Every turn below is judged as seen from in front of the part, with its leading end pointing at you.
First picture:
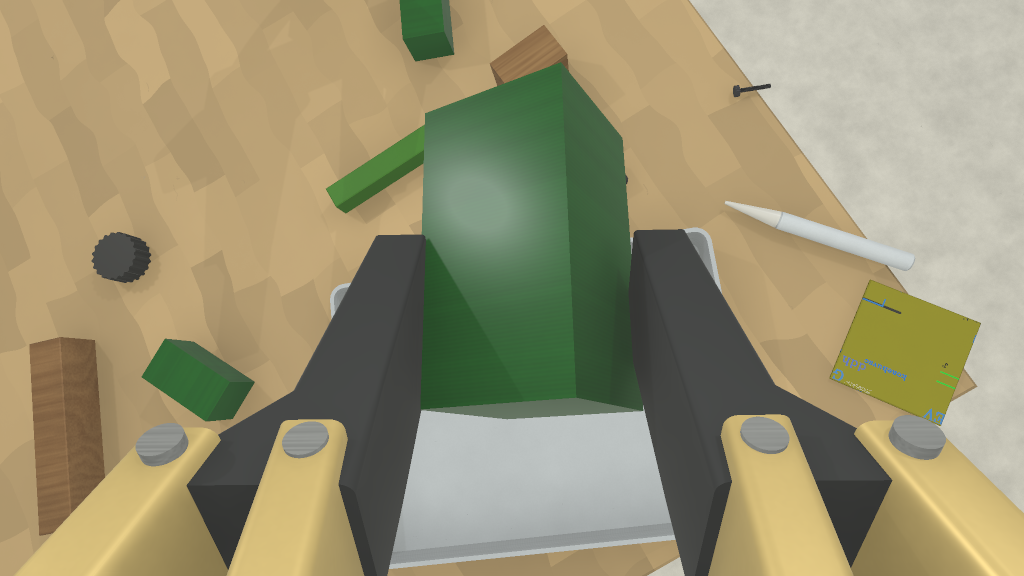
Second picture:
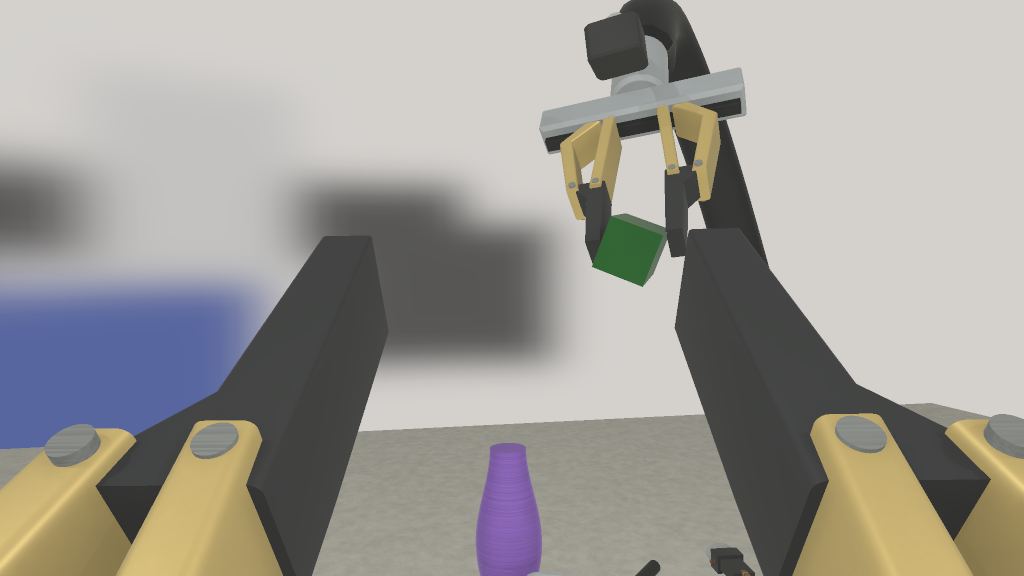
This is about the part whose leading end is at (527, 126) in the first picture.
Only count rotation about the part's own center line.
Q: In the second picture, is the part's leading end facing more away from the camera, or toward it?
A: Toward
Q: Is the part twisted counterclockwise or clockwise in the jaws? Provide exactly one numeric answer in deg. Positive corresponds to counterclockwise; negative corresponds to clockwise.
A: -29
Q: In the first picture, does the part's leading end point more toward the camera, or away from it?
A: Away
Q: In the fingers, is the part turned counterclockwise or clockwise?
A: Clockwise
